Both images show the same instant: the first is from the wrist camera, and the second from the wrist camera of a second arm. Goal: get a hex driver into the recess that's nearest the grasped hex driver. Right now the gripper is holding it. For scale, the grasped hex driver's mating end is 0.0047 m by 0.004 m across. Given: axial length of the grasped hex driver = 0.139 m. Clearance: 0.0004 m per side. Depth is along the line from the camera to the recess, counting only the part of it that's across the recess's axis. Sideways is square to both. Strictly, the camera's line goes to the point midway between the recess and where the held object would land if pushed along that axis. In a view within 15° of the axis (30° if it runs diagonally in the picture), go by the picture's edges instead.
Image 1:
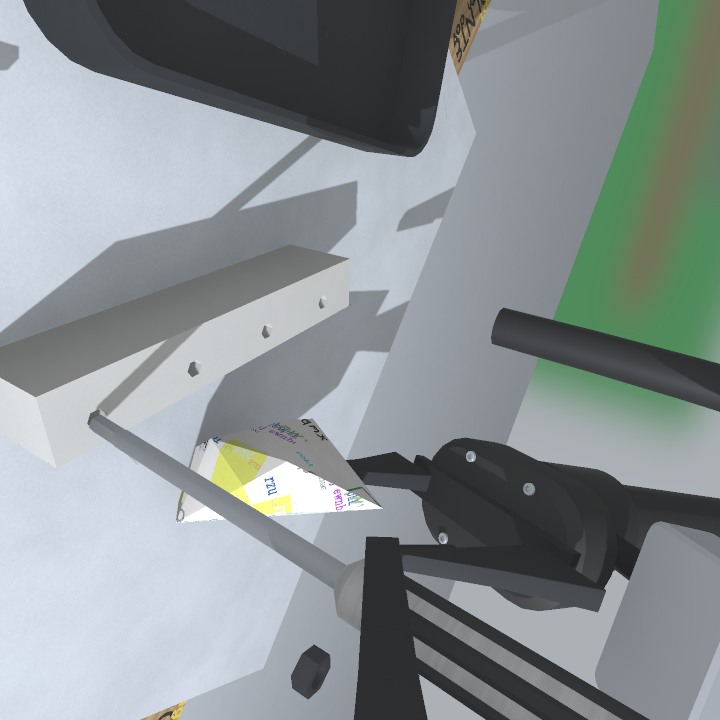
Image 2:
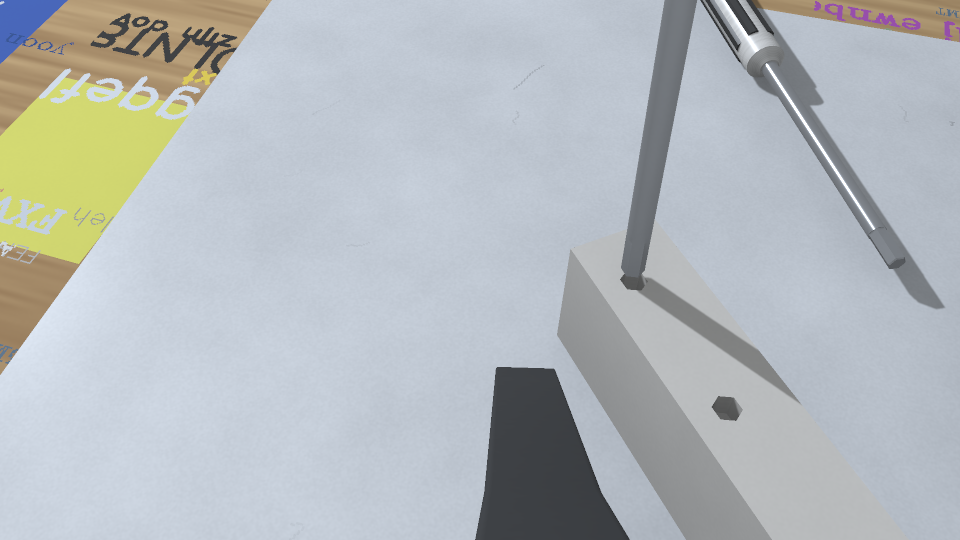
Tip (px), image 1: [97, 423]
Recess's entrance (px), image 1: [97, 418]
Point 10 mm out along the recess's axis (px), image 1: [122, 432]
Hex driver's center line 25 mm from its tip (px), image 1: [162, 464]
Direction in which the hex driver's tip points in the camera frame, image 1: [-0.82, -0.32, 0.48]
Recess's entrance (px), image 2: [633, 280]
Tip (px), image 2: [632, 270]
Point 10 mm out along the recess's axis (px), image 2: [642, 247]
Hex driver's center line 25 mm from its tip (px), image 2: [649, 177]
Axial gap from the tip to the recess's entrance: 1.8 mm
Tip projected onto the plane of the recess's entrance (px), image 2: [631, 275]
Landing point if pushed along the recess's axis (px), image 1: [92, 420]
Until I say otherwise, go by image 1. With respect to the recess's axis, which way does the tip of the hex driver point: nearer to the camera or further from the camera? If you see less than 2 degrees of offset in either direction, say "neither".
neither
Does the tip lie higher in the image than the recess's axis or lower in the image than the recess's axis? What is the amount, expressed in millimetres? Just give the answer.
0.9 mm lower
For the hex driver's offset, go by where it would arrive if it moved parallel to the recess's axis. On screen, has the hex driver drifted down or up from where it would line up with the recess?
Down
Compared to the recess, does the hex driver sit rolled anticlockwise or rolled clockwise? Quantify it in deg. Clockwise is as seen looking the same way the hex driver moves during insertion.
4 degrees clockwise
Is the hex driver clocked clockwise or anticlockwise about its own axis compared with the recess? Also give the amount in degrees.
4 degrees clockwise
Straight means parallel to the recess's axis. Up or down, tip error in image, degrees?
Up 3°
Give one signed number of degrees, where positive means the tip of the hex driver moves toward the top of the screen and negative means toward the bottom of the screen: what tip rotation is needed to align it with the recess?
-3
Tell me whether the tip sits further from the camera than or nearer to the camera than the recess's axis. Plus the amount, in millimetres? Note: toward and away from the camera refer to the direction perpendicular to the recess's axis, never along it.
0.9 mm nearer
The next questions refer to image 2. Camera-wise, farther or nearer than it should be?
Farther
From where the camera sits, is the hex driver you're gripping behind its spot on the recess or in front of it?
Behind
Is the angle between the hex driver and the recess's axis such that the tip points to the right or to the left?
Right
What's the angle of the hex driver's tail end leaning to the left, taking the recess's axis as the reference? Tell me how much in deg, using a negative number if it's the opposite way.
2
